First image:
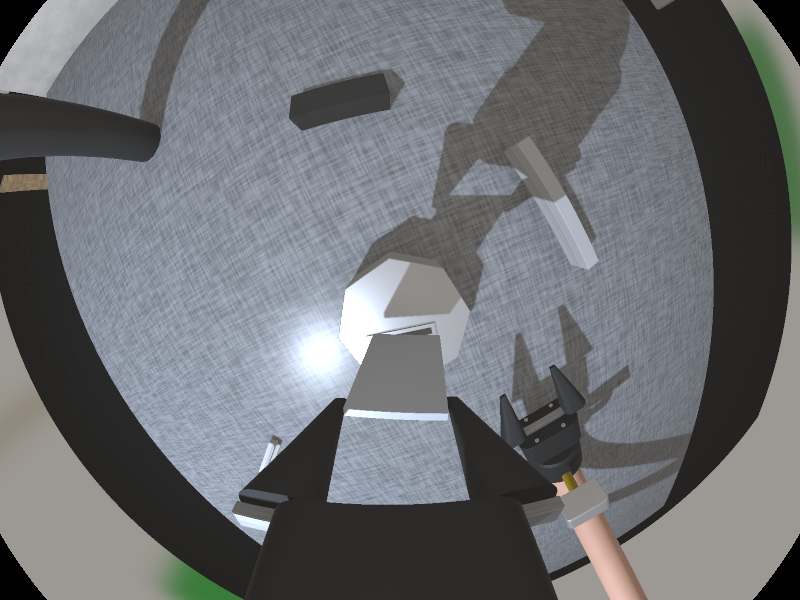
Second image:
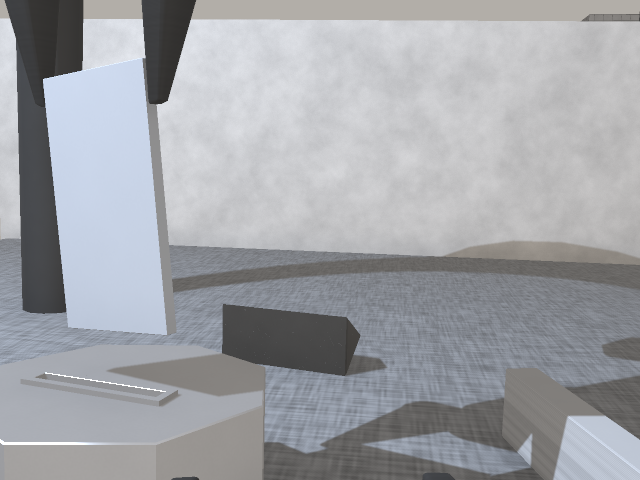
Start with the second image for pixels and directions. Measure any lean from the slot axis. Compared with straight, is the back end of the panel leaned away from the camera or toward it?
Away from the camera
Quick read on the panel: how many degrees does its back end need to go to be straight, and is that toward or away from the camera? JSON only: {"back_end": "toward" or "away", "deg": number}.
{"back_end": "toward", "deg": 3.3}
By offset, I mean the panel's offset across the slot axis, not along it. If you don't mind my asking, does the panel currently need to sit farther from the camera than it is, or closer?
closer
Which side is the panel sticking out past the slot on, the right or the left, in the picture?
right
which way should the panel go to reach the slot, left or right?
left
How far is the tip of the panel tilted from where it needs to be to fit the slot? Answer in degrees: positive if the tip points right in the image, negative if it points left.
+4.7°
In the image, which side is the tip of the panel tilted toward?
Right
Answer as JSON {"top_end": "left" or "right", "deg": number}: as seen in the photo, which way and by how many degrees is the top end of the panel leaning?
{"top_end": "left", "deg": 4.7}
